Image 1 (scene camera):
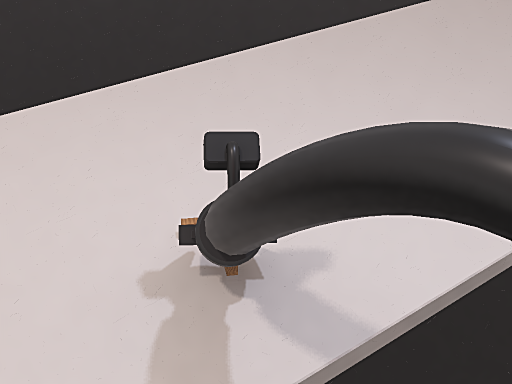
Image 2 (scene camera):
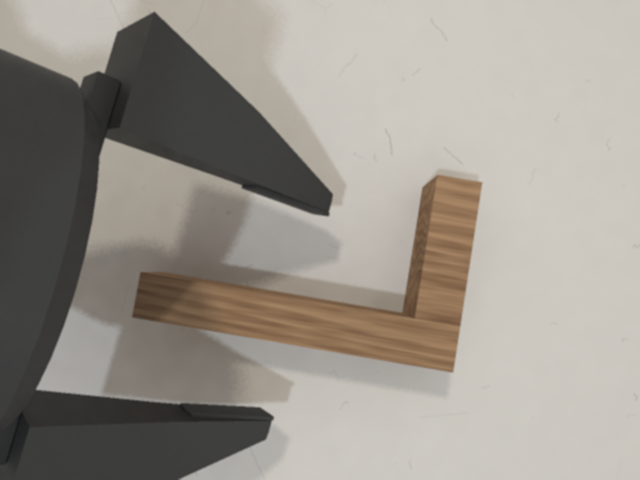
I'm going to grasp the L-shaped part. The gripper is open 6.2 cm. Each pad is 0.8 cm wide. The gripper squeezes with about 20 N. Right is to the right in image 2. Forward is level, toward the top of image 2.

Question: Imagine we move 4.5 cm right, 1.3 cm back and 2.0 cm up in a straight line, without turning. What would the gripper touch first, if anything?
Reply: Nothing
